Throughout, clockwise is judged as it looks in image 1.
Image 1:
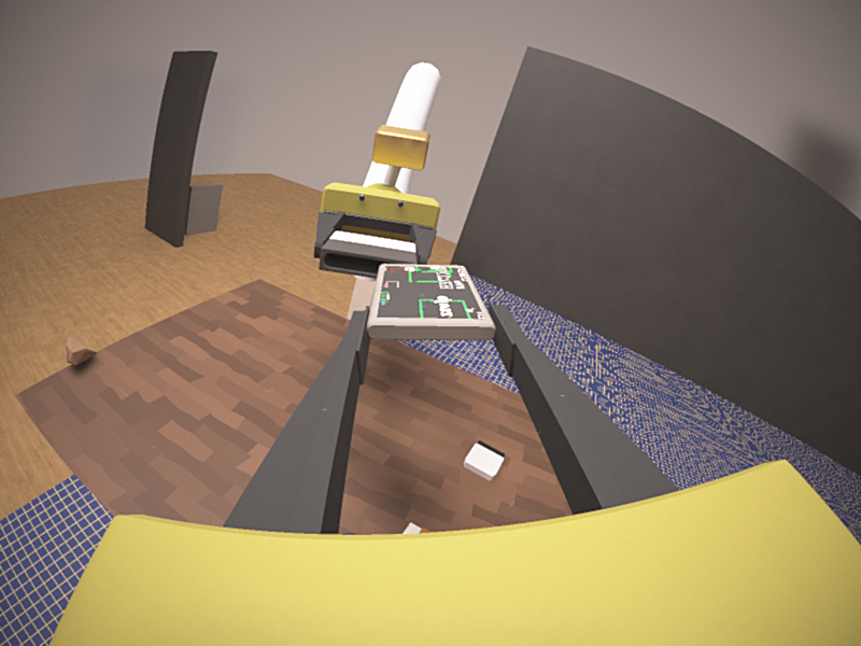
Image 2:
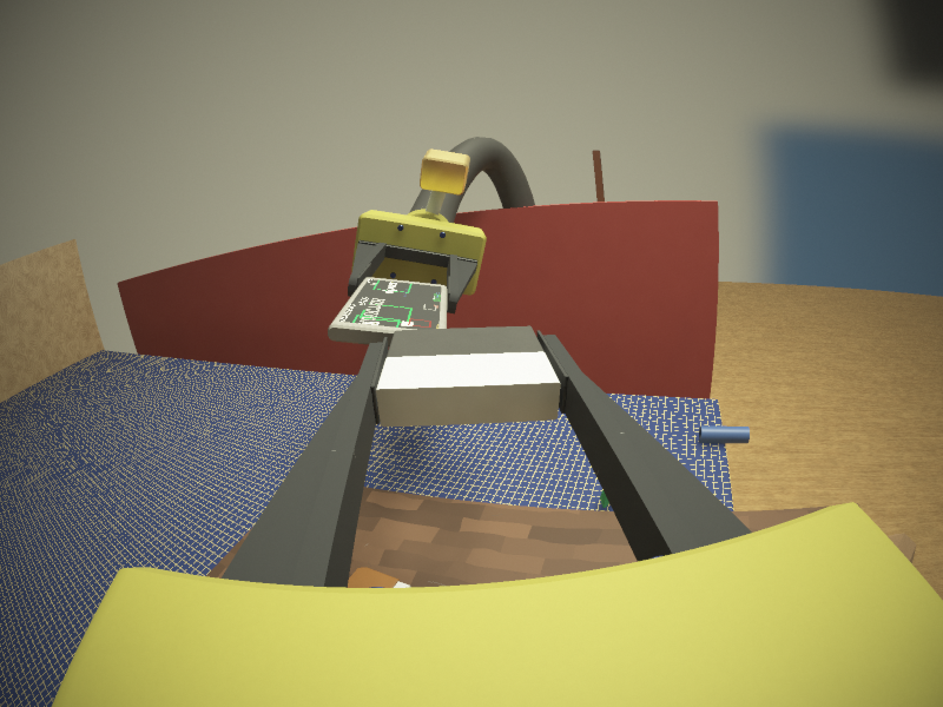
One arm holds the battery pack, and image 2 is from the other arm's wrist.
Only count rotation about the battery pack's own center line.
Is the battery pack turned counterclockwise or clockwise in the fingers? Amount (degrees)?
clockwise, 4°

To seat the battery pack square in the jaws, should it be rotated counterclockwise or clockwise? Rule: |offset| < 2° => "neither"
counterclockwise
